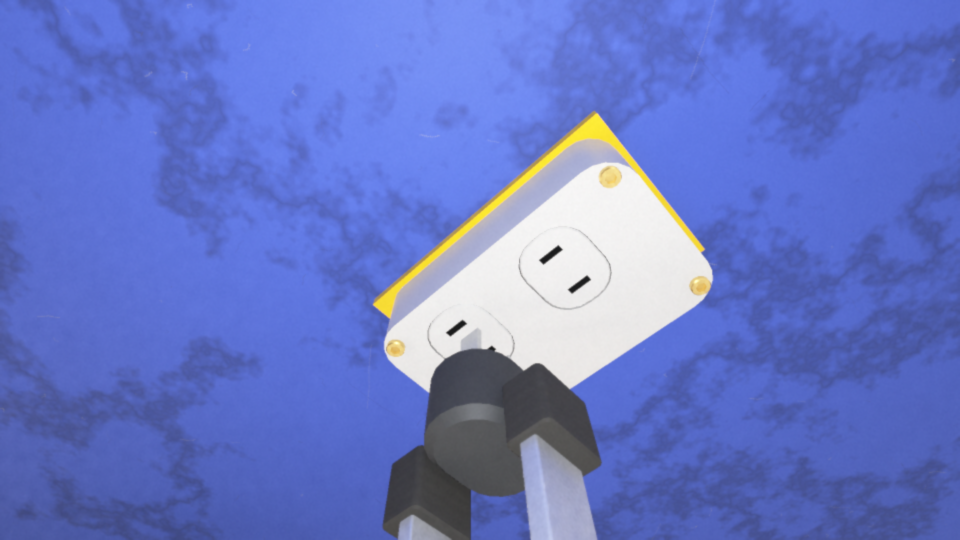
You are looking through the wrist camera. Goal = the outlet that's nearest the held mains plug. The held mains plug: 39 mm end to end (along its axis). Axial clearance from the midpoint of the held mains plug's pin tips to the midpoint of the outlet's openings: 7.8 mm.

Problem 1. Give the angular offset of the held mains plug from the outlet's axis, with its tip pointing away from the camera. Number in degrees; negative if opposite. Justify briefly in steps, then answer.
If it were straight, the held mains plug would be seen about 37° from end-on
It's seen about 38° from end-on
Its rear end leans 38 - 37 = 1° away from the camera, so its tip points towards the camera
Final answer: -1
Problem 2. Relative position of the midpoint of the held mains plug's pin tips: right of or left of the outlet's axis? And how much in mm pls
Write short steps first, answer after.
Tip at (486,348), outlet at (471,341)
Gap along the axis ≈ 7.8 mm
Pushed straight in, it lands at (485,331)
Its miss has a component of 14.7 px right
Scale that way ≈ 3.4 px/mm
Offset = 14.7 / 3.4 = 4.3 mm
Final answer: Right, 4.3 mm
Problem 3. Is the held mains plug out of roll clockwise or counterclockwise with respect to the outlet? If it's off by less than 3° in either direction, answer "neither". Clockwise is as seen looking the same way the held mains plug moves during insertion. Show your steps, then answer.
Across its tip, its midline runs from (478,354) to (494,342)
Matched to the outlet, that would run from (478,354) to (494,342)
So it's rolled about 0°
Final answer: neither
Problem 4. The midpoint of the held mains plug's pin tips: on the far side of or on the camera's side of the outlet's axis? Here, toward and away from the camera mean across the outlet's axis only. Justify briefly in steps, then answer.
Tip at (486,348), outlet at (471,341)
Gap along the axis ≈ 7.8 mm
Pushed straight in, it lands at (485,331)
Its miss has a component of 8.9 px towards the camera
Scale that way ≈ 2.77 px/mm
Offset = 8.9 / 2.77 = 3.2 mm
Final answer: Camera's side
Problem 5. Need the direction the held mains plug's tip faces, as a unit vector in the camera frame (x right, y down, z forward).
[0.00, -0.49, 0.87]
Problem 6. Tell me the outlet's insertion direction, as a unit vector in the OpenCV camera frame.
[-0.01, -0.48, 0.88]
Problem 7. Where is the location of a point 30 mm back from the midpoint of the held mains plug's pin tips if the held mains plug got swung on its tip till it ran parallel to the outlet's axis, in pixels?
(489,428)
